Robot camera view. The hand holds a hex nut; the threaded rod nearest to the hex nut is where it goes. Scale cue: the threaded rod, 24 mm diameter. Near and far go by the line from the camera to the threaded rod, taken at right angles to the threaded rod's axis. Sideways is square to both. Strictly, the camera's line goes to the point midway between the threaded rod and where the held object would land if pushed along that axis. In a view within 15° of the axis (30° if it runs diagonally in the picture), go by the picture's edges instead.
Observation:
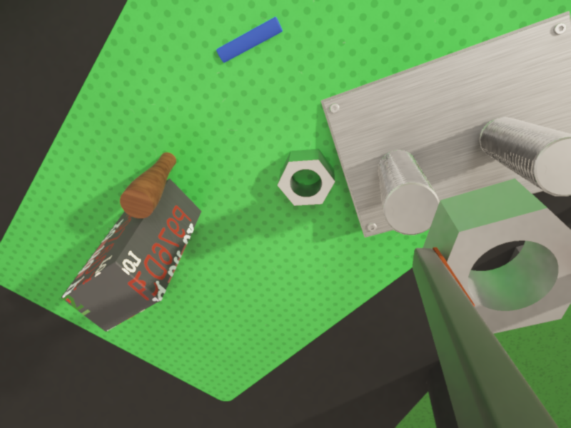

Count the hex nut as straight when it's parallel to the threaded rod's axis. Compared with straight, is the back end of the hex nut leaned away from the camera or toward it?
Away from the camera
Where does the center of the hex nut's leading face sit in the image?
(486, 240)
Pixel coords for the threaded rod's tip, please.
(411, 209)
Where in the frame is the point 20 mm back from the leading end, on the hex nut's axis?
(511, 276)
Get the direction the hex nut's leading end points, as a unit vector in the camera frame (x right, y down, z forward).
[0.07, -0.46, 0.89]
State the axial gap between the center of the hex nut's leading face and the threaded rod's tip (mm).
38.5 mm
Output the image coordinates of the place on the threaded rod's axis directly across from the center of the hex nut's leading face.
(423, 243)
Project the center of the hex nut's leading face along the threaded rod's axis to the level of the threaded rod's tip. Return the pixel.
(461, 206)
